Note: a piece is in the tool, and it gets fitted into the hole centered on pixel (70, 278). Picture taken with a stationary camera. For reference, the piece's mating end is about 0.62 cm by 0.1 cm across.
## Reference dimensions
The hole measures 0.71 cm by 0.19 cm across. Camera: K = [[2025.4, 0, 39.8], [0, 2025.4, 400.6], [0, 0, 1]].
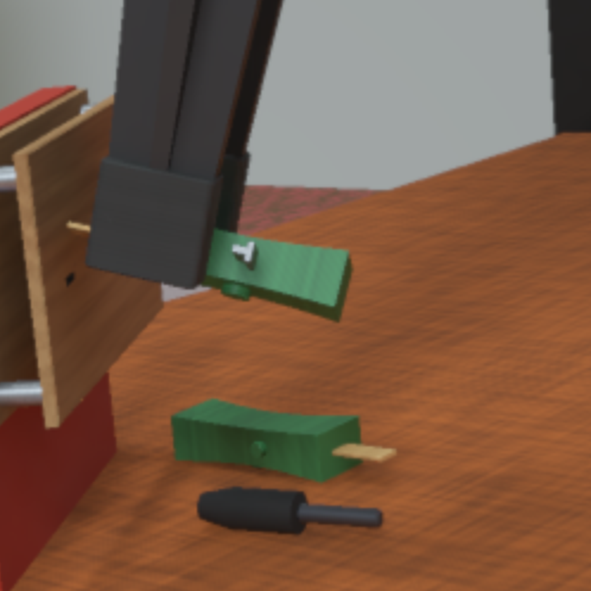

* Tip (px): (70, 227)
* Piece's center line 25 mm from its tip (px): (191, 254)
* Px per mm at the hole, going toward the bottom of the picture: 5.0
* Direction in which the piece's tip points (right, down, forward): [-0.95, -0.23, 0.23]

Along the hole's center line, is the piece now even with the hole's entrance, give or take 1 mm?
Yes
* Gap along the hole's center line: 0.5 mm
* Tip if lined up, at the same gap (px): (72, 278)
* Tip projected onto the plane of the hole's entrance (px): (68, 228)
